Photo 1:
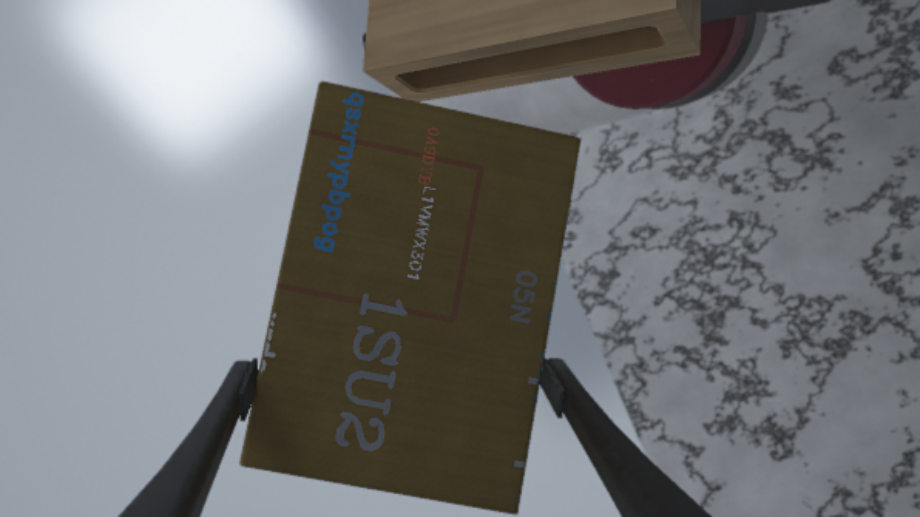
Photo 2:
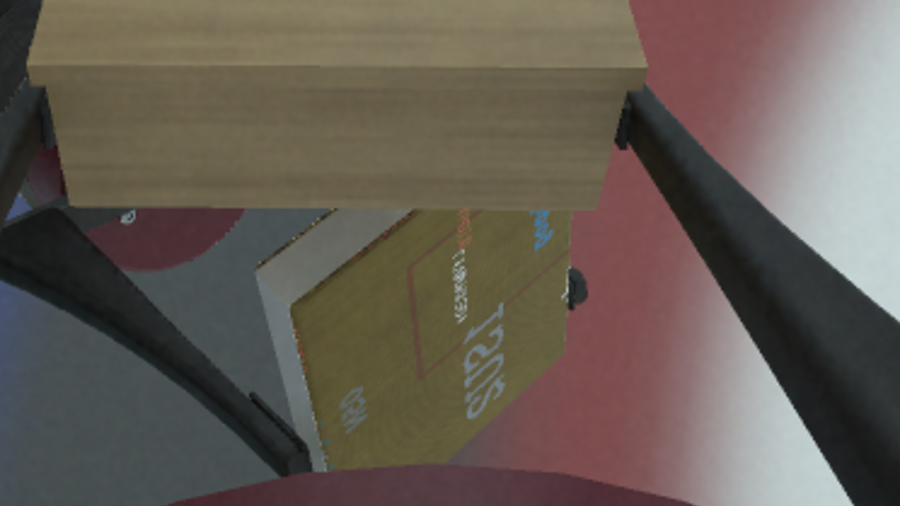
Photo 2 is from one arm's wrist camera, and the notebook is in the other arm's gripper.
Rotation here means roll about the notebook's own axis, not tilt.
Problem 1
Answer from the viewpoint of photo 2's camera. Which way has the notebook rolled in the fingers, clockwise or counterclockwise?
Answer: counterclockwise
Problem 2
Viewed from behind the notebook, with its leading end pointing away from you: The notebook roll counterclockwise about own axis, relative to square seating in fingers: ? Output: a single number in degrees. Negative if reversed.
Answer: -4
